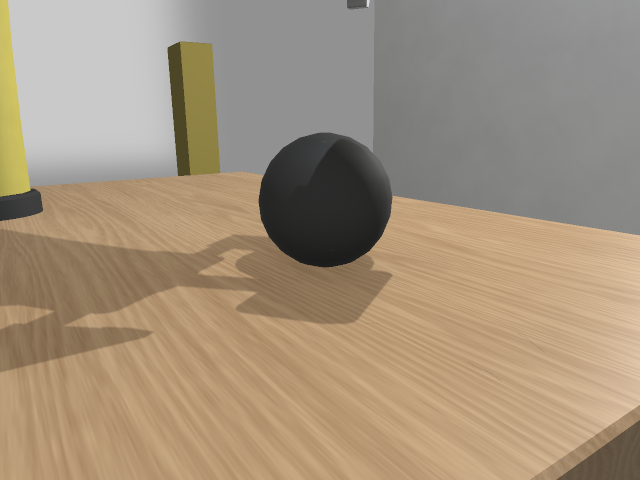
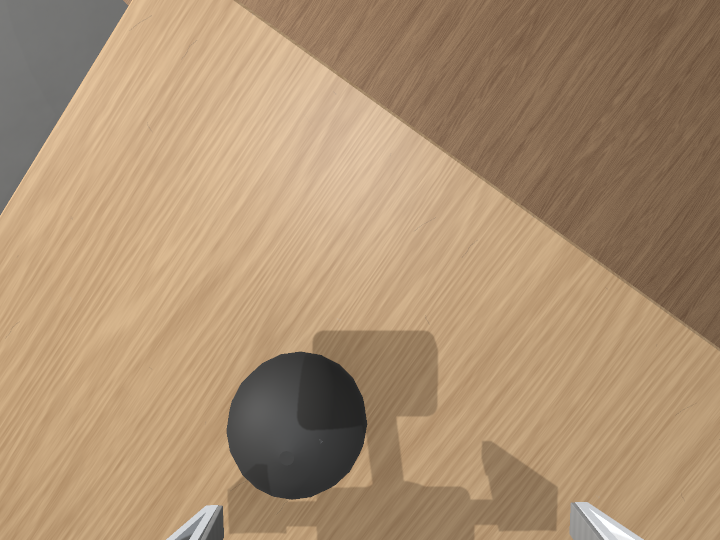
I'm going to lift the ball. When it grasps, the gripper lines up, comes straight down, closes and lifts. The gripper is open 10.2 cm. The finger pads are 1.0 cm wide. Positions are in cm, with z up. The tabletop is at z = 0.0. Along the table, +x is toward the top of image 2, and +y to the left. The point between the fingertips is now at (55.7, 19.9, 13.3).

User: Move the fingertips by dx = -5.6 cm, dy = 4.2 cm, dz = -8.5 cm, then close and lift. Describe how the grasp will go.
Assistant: The fingers miss it, and close on air.

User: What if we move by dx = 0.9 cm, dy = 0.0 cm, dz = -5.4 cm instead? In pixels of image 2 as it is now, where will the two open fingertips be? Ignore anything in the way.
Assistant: (264, 413) and (507, 411)

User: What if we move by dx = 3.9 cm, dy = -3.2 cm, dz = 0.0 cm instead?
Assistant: (332, 392) and (688, 388)

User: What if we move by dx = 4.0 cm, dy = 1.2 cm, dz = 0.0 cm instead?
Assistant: (177, 391) and (534, 387)
